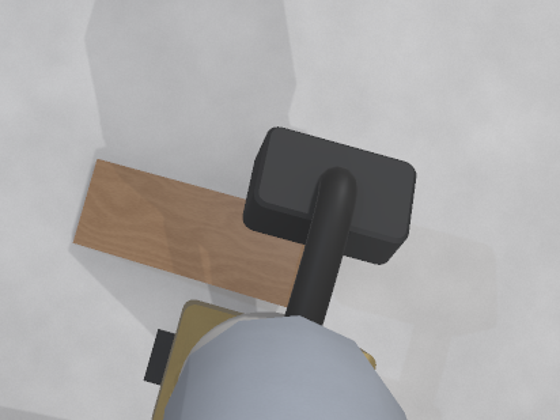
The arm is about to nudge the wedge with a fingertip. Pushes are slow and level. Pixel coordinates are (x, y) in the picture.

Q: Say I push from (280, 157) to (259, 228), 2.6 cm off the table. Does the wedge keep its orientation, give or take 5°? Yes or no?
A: No
